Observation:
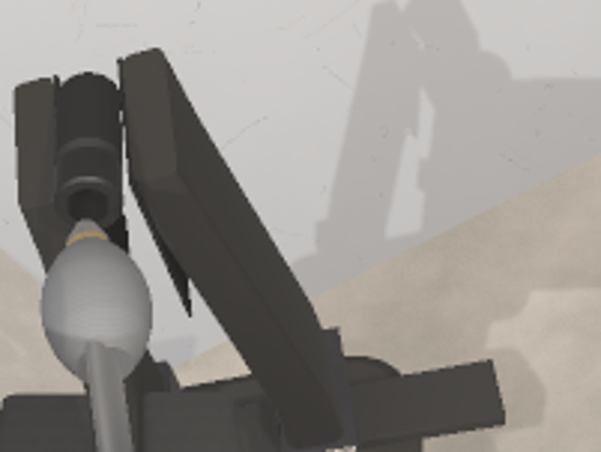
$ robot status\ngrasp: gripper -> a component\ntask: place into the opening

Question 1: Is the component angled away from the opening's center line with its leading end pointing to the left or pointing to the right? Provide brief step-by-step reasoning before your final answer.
Leading end at [85, 227]
30 mm back along its center line: [112, 426]
If it were straight, that would be at [83, 424]
The difference has a component of 28.8 px to the right
At about 9.43 px/mm, that's 28.8 / 9.43 = 3.1 mm
Its tail end leans asin(3.1 / 30) = 6° that way, so its leading end points to the left
Answer: left
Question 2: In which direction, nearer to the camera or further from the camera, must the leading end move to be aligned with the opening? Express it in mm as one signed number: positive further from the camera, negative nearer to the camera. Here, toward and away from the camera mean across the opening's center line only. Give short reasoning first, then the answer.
Leading end at [85, 227], opening at [88, 206]
Gap along the axis ≈ 8.7 mm
Pushed straight in, it lands at [86, 179]
Its miss has a component of 26.7 px nearer to the camera
Scale that way ≈ 6.0 px/mm
Offset = 26.7 / 6.0 = 4.4 mm
Answer: 4.4
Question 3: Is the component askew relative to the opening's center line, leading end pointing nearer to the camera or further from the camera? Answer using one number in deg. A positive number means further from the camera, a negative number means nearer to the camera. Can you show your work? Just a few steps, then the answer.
Leading end at [85, 227]
30 mm back along its center line: [112, 426]
If it were straight, that would be at [83, 424]
The difference has a component of 3.0 px further from the camera
At about 5.61 px/mm, that's 3.0 / 5.61 = 0.5 mm
Its tail end leans asin(0.5 / 30) = 1° that way, so its leading end points nearer to the camera
Answer: -1
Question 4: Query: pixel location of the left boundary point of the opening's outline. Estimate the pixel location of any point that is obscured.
[65, 205]
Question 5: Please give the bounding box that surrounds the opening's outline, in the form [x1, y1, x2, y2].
[65, 188, 110, 223]
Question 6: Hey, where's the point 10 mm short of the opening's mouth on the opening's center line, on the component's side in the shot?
[87, 260]
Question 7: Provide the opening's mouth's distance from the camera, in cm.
14.0 cm
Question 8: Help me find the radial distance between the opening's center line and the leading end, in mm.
4.5
